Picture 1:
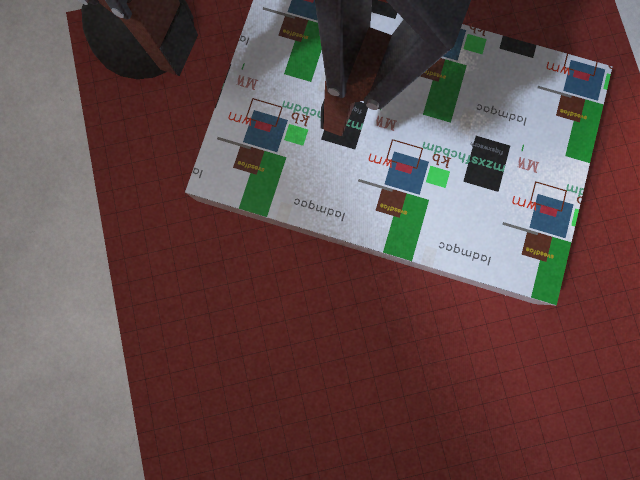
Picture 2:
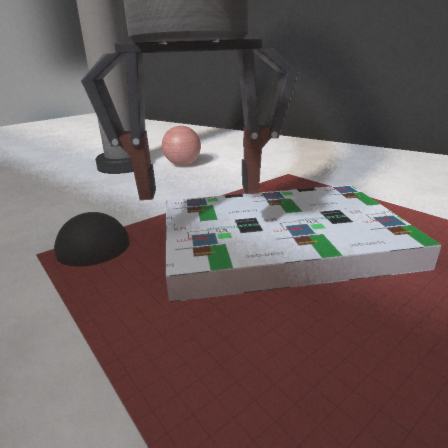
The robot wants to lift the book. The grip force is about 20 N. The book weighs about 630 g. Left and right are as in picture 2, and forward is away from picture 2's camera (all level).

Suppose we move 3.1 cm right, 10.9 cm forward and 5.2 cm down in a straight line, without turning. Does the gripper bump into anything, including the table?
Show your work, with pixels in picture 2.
Path of the gripper's tip: [199, 191] to [234, 199]
Height above the table: 6.5 cm to 1.3 cm
After 9.9 cm, a finger hits the book at [195, 198].
Answer: Yes.
